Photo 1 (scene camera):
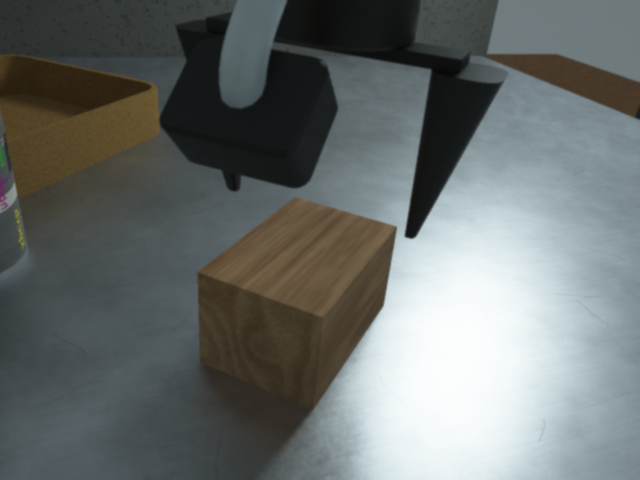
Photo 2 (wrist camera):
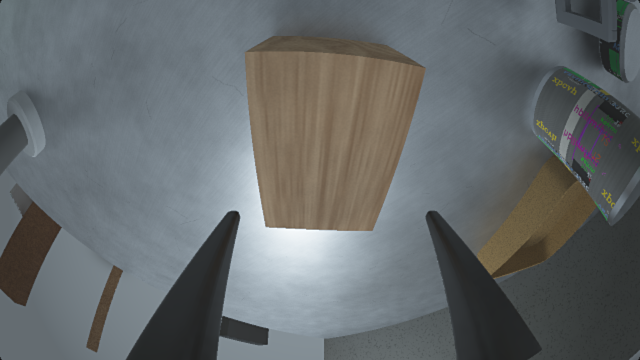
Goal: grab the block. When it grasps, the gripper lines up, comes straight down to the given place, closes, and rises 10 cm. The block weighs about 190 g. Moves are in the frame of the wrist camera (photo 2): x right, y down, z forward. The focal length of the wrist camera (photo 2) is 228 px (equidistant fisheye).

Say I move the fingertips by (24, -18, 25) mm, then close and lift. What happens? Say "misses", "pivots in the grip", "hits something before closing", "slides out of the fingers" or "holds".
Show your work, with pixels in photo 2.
Open fingertips: (292, 178) and (441, 179)
Their height above the table: 30 mm
Way in: a finger hits the block at (279, 205).
Answer: hits something before closing

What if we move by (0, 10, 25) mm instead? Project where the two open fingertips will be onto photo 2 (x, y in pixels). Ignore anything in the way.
(254, 225) and (408, 224)

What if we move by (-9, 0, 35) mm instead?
(245, 206) and (391, 207)

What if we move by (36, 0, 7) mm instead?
(311, 213) and (470, 209)

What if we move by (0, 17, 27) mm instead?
(255, 235) and (406, 234)

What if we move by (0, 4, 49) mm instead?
(263, 209) and (396, 209)

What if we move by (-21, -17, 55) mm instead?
(238, 181) and (367, 182)

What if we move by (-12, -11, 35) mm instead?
(240, 189) and (386, 190)
